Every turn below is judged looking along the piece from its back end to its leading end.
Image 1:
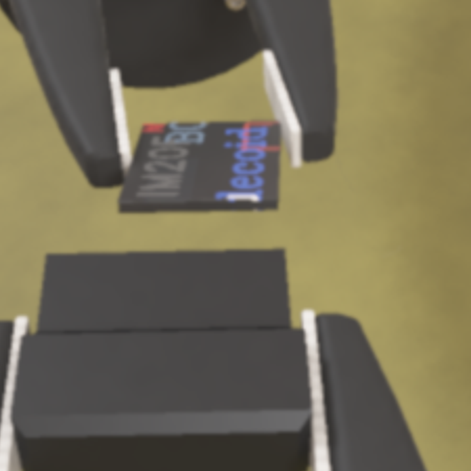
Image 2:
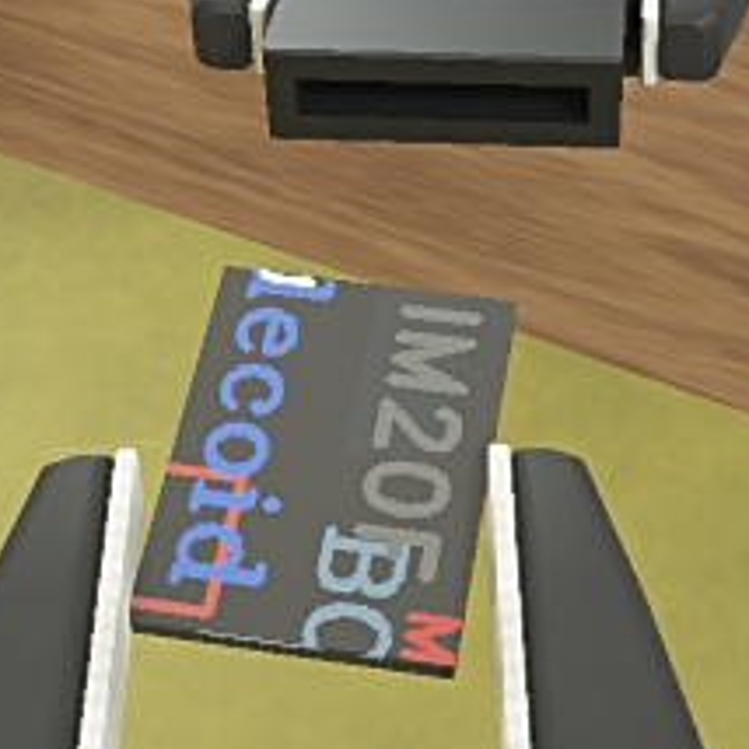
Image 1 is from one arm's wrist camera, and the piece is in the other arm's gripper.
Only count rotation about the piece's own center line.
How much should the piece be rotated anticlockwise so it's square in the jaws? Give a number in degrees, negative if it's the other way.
-2
